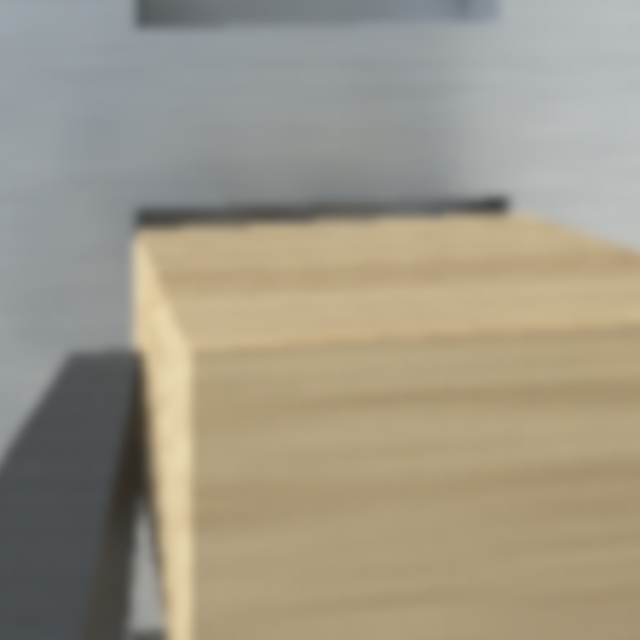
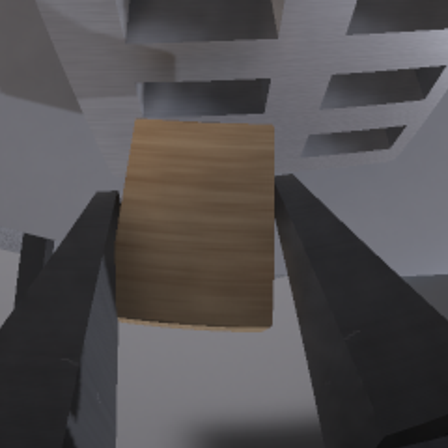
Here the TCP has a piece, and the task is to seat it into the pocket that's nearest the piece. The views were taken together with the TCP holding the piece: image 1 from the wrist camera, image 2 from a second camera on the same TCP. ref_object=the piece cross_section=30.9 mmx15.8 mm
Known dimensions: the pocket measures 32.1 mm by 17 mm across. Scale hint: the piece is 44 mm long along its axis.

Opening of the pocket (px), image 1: (327, 308)
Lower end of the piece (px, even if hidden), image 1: (338, 329)
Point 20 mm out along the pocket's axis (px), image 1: (351, 352)
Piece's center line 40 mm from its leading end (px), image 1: (485, 474)
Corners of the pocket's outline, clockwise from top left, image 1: (134, 209), (509, 196), (520, 409), (133, 427)
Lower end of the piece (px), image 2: (204, 137)
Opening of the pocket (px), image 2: (203, 99)
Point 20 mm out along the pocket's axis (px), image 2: (205, 174)
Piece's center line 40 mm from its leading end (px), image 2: (190, 307)
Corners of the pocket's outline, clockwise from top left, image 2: (134, 82), (271, 78), (264, 113), (143, 117)
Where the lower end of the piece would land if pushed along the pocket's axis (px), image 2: (203, 99)
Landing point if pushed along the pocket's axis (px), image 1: (327, 308)
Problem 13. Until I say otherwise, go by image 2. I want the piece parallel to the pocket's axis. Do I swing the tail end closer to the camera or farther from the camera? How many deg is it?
Farther, 1 deg
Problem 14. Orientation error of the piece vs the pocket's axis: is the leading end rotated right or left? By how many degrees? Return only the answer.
Right, 5 deg
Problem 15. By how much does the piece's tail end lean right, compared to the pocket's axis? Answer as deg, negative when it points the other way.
-5
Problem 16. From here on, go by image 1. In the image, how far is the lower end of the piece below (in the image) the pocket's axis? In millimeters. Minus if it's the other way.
0
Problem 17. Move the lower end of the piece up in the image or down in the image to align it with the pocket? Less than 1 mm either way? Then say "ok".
ok
